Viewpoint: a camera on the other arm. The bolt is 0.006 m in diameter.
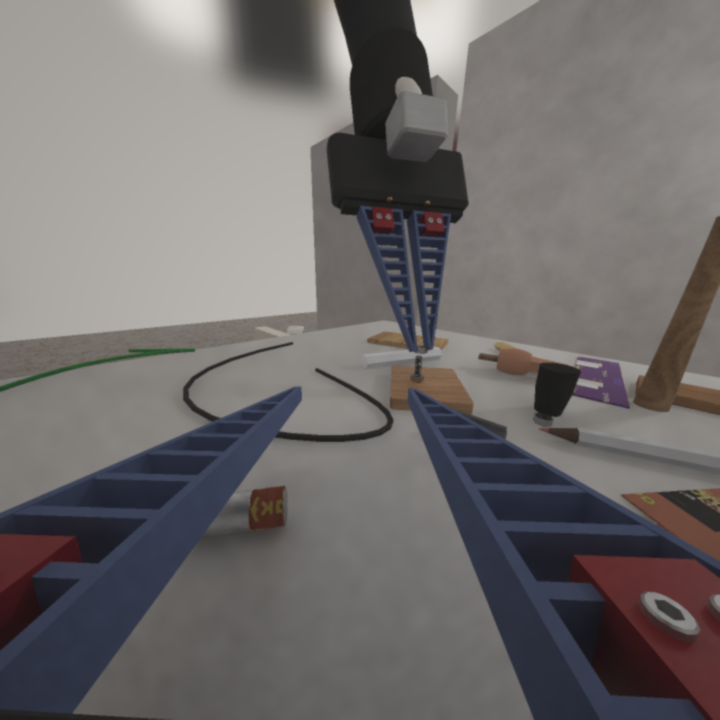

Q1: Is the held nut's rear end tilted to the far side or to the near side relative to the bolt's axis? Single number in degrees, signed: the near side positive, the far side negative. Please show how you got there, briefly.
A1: If it were straight, the held nut would be seen about 74° from end-on
It's seen about 80° from end-on
Its rear end leans 80 - 74 = 6° to the far side, so its leading end points to the near side
Final answer: -6
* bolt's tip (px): x=419, y=356
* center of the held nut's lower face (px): x=420, y=352
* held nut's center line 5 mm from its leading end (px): x=420, y=346
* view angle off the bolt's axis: 73 degrees
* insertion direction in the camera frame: [-0.02, 0.94, 0.33]
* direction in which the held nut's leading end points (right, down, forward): [-0.04, 0.97, 0.23]
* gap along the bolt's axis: 2.3 mm
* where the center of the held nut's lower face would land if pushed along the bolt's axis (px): x=420, y=355
